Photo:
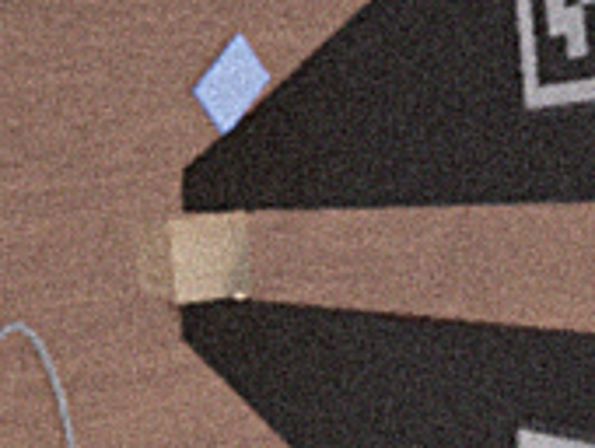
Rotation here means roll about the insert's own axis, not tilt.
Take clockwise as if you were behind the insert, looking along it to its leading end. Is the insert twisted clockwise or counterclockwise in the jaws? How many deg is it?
Counterclockwise, 7.2 deg
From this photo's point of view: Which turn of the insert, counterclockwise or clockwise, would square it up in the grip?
Clockwise
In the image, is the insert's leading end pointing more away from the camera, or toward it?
Away
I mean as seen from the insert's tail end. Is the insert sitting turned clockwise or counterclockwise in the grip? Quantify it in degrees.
Counterclockwise, 7.2 deg
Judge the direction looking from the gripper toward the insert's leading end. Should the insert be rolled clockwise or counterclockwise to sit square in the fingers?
Clockwise
